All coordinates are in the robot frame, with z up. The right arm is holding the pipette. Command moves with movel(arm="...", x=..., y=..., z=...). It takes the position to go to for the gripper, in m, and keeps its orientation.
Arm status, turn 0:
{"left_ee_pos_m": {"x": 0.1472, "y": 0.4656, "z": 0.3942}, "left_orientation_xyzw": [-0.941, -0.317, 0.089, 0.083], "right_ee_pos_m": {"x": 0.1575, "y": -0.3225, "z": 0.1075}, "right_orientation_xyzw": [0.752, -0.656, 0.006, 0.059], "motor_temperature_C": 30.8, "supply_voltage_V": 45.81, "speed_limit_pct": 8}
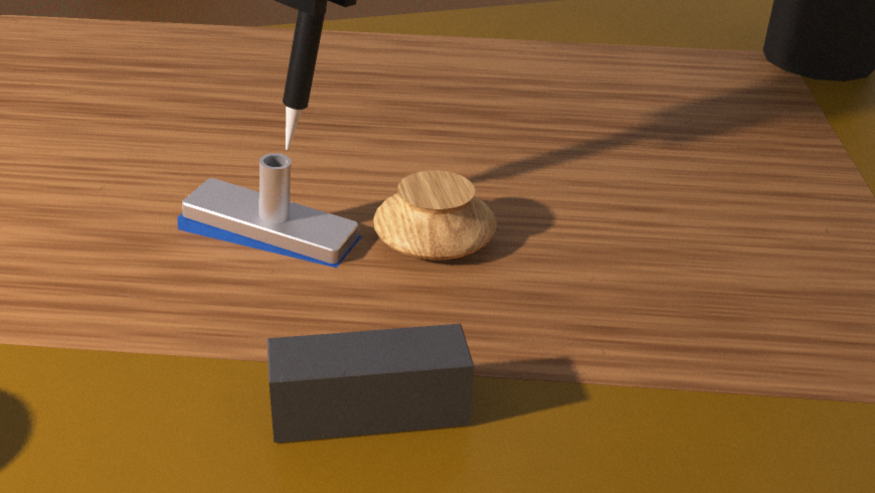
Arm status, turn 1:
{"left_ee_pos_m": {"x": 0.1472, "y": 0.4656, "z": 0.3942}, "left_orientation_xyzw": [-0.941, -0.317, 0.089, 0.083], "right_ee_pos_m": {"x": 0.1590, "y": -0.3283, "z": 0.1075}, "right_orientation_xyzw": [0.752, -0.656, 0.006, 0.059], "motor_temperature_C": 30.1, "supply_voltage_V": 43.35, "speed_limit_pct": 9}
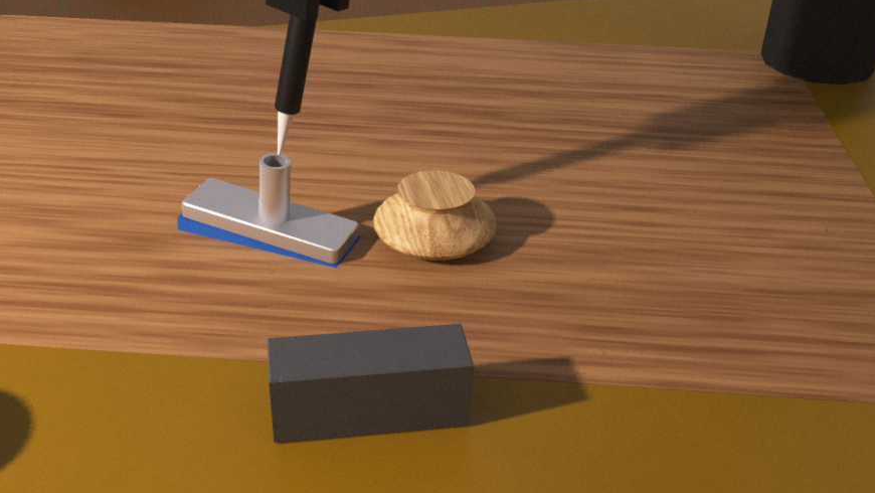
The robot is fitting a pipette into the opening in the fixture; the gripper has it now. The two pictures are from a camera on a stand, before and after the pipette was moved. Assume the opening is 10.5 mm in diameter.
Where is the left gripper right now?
{"x": 0.1472, "y": 0.4656, "z": 0.3942}

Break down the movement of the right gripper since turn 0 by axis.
{"x": 0.0015, "y": -0.0058, "z": 0.0000}
